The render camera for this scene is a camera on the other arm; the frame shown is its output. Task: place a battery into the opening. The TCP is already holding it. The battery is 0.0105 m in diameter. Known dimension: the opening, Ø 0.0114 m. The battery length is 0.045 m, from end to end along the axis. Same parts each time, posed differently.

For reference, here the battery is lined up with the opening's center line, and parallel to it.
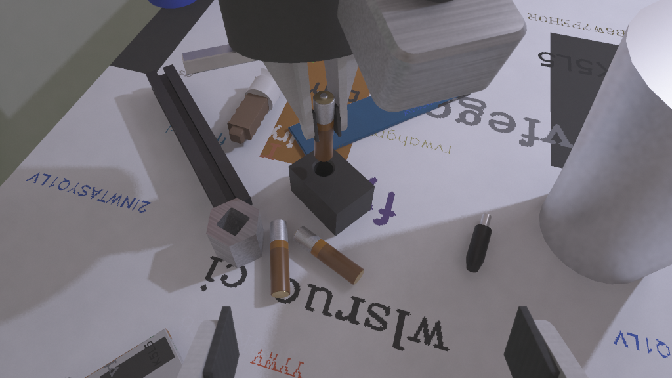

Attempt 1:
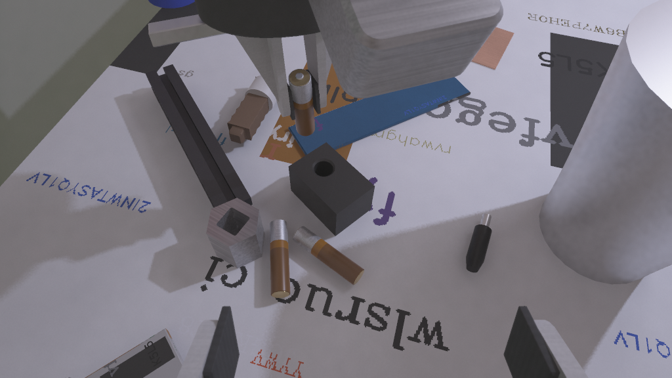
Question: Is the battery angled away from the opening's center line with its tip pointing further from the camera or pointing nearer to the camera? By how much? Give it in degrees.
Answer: Further, 11 degrees

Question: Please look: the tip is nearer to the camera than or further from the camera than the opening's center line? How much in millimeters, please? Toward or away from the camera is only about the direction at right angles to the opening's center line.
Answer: Further, 8.9 mm
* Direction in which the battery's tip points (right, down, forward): [0.00, 0.40, 0.92]

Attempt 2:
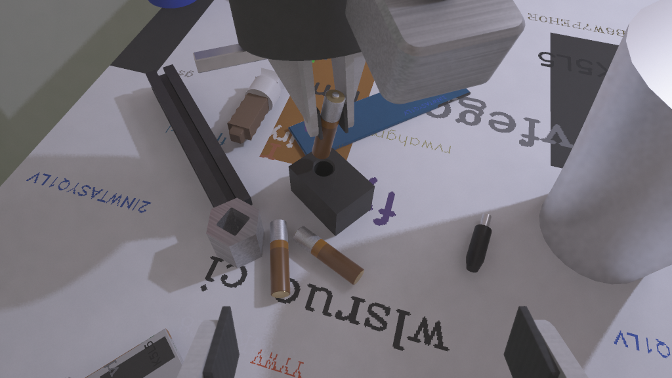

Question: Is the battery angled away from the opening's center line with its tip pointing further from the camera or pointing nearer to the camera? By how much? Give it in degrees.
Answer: Nearer, 1 degree

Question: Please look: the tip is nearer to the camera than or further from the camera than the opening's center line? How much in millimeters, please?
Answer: Further, 4.7 mm
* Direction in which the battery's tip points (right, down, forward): [-0.19, 0.57, 0.80]

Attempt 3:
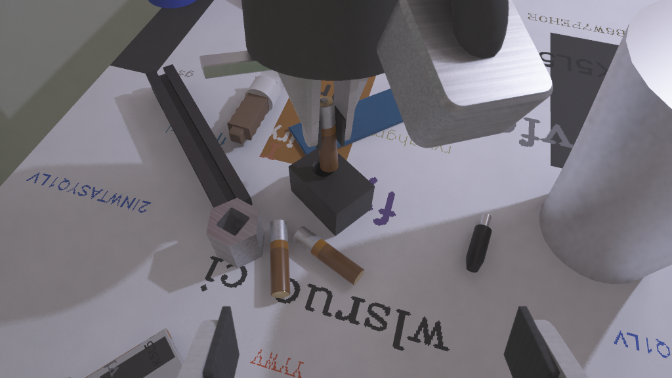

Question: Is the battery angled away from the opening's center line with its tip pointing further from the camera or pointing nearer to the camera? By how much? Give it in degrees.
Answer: Nearer, 12 degrees

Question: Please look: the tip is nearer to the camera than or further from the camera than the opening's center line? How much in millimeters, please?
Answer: Nearer, 2.2 mm
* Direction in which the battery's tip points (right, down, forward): [0.05, 0.72, 0.69]

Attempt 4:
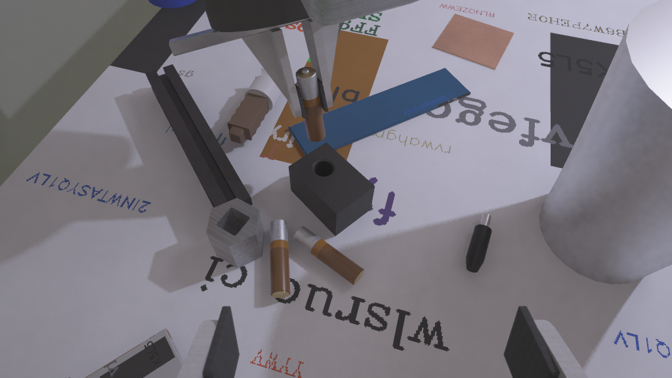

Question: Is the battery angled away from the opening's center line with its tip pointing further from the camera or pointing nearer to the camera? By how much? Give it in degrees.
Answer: Nearer, 6 degrees

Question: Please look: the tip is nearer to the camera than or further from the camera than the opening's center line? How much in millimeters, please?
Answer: Further, 13.9 mm
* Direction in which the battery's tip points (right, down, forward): [0.09, 0.65, 0.76]

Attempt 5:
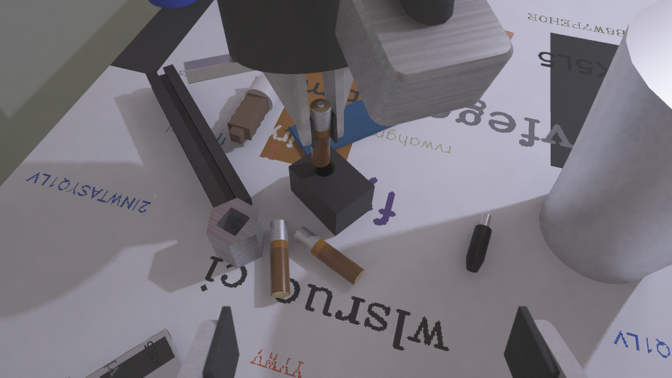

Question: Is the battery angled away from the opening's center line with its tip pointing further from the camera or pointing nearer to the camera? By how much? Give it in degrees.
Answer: 0 degrees

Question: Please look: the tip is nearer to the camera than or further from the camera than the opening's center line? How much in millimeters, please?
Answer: Further, 1.0 mm
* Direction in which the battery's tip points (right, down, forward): [-0.03, 0.57, 0.82]
